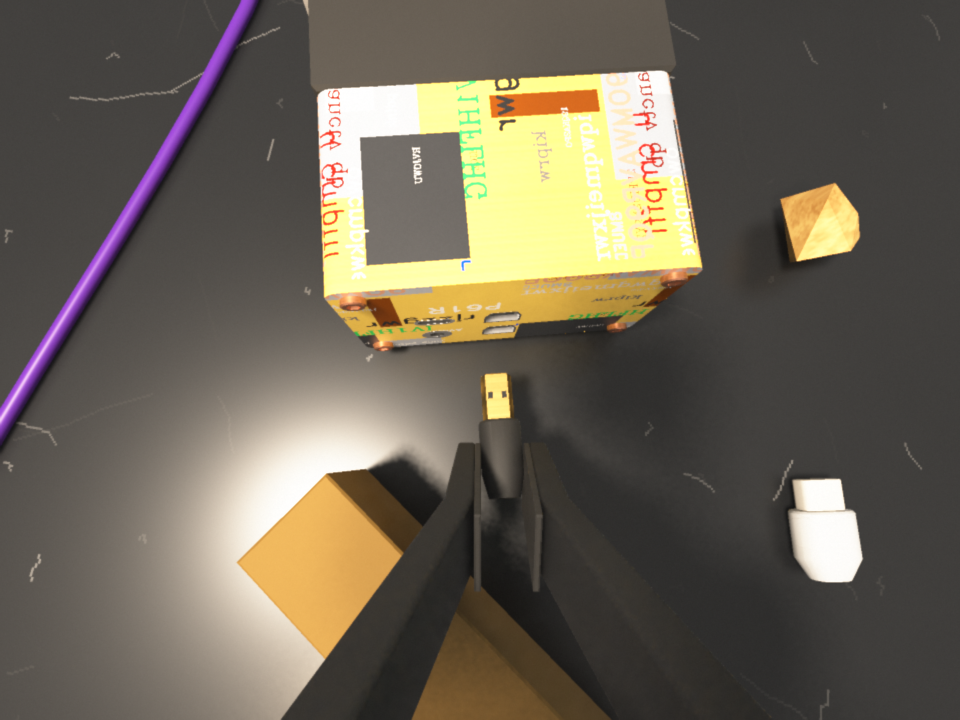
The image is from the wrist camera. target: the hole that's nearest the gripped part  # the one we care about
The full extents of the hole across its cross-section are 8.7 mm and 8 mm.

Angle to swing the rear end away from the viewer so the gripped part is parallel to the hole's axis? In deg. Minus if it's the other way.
6

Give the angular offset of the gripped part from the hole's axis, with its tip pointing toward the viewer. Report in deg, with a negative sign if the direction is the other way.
-6
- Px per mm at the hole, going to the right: 3.7
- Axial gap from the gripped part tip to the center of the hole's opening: 15.7 mm
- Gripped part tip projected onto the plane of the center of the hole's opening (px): (490, 319)

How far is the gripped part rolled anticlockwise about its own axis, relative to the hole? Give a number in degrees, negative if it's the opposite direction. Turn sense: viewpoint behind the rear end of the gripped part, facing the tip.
2
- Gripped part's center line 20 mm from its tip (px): (501, 452)
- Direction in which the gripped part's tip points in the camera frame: [-0.07, -0.96, 0.28]
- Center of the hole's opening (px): (502, 316)
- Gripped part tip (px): (495, 376)

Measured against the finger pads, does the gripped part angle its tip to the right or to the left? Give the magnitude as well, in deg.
Left, 4°
